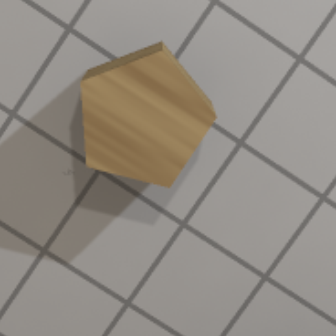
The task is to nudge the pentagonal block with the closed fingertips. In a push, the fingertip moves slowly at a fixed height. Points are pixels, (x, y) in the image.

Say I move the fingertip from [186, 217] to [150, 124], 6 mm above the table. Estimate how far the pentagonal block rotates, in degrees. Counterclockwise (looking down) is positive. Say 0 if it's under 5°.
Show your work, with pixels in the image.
In the image, it goes mostly up.
The center of mass is at [144, 113]. Projected to the push's height, it's at [144, 108].
The push's line passes through the center of mass.
Pushing up, through the center of mass, slides it with almost no turn.
Answer: 0
